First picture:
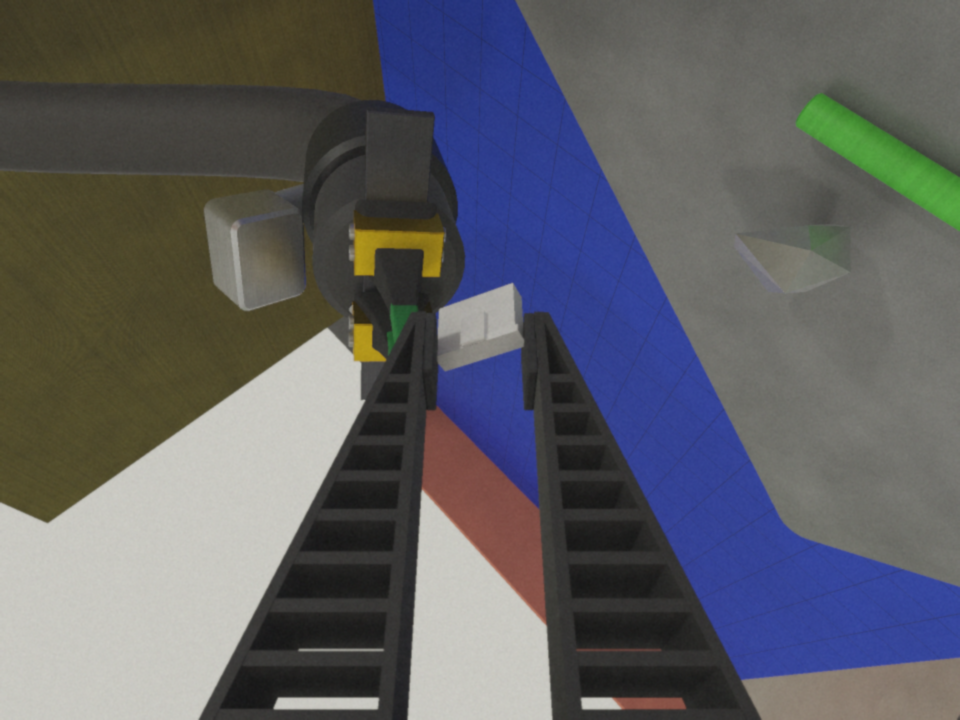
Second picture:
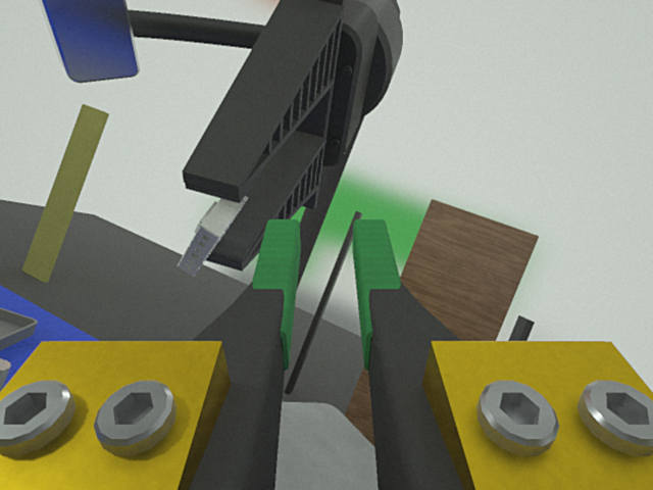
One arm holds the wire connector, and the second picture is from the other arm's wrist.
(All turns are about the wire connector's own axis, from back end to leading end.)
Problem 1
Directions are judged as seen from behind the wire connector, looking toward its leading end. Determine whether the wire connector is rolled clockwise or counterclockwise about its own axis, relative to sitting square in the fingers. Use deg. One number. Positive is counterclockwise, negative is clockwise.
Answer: 26.1
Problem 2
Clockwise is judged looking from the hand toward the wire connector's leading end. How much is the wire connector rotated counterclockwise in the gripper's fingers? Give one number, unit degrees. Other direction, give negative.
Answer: 26.1
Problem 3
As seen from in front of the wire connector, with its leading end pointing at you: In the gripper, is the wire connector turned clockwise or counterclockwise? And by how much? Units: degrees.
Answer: clockwise, 26.1°
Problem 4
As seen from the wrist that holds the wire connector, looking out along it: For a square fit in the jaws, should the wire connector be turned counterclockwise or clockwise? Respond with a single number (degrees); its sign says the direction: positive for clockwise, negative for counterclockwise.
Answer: 26.1
